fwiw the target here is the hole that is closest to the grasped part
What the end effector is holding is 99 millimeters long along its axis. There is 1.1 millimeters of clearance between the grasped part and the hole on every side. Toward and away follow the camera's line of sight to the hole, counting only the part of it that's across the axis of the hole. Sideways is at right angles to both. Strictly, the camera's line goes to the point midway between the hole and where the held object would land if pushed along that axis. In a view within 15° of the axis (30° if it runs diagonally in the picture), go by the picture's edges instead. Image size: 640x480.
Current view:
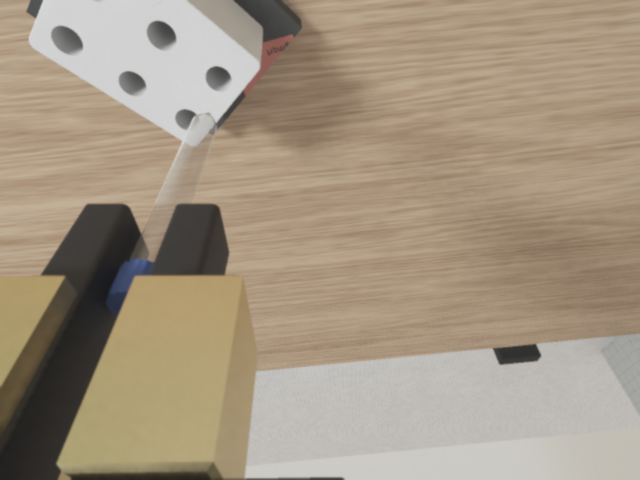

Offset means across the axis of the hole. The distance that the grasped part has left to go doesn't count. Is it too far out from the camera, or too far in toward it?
Too far out from the camera, 0.9 mm.

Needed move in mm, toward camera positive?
0.9 mm

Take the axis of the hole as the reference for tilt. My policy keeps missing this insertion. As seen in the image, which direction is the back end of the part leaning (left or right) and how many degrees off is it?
Left, 4 degrees

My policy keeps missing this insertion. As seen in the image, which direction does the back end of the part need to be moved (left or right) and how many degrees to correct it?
Right, 4 degrees
